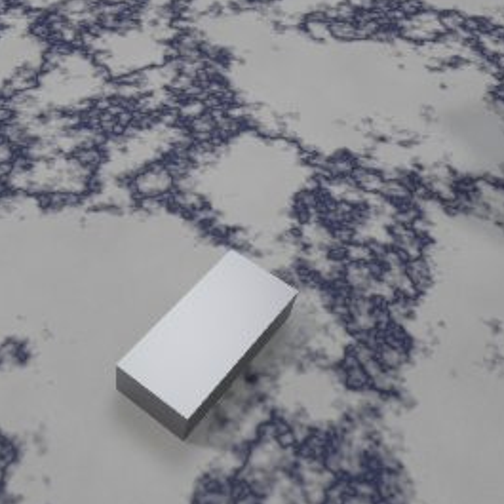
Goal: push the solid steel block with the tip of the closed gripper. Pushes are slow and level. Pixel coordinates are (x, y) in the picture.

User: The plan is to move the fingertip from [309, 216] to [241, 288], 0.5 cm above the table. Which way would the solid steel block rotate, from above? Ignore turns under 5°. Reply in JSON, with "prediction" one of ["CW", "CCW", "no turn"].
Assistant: {"prediction": "no turn"}
